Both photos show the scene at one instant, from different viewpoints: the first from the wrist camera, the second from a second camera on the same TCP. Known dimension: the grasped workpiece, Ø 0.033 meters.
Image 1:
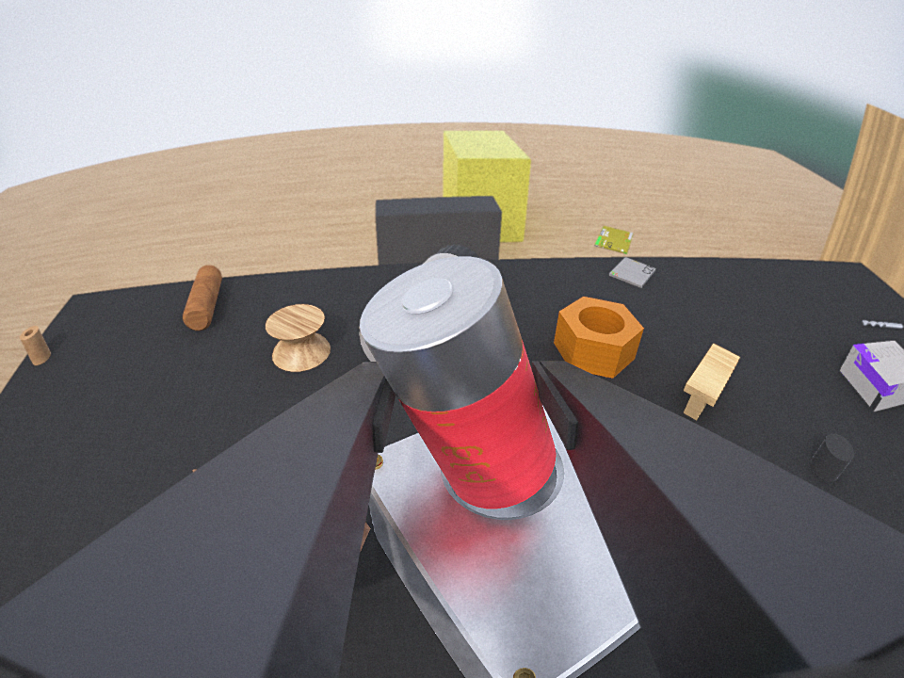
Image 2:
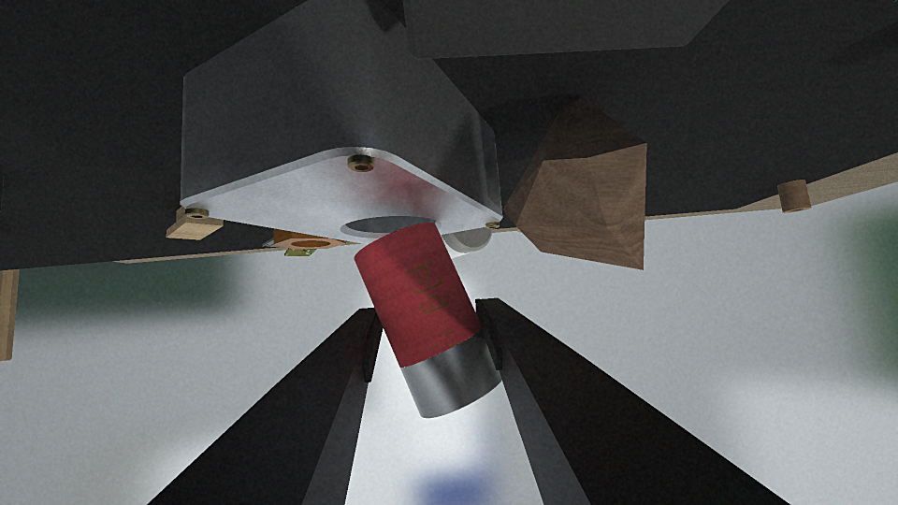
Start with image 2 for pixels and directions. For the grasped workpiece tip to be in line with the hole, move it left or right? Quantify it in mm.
1 mm left

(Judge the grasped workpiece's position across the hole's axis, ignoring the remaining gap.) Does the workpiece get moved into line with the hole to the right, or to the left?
left

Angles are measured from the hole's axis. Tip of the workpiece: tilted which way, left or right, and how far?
20° to the left

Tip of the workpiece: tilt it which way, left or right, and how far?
20° to the right

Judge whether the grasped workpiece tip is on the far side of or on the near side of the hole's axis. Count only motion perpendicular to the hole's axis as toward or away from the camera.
near side

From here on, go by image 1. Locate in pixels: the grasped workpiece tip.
[501, 461]

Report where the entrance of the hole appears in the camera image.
[502, 467]

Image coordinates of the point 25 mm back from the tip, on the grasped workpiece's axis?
[476, 407]

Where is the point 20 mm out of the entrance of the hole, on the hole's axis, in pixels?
[509, 423]

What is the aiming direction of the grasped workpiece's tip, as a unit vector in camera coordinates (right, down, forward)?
[0.32, 0.74, 0.59]

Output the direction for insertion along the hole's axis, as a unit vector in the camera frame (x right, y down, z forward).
[-0.02, 0.79, 0.61]

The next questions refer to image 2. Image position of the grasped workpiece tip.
[395, 241]

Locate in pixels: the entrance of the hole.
[392, 228]

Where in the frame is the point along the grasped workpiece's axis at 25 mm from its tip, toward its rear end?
[422, 302]

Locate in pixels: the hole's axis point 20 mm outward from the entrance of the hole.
[395, 280]

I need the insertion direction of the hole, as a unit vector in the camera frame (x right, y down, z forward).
[-0.08, -0.99, 0.13]

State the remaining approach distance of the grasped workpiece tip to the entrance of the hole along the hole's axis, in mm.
6 mm

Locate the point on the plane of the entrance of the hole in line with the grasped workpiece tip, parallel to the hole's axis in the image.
[394, 227]

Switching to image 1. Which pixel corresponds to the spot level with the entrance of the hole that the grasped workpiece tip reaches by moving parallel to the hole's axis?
[499, 472]

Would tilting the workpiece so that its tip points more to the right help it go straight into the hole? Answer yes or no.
no

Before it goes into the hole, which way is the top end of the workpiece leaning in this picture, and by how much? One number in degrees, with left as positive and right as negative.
19°
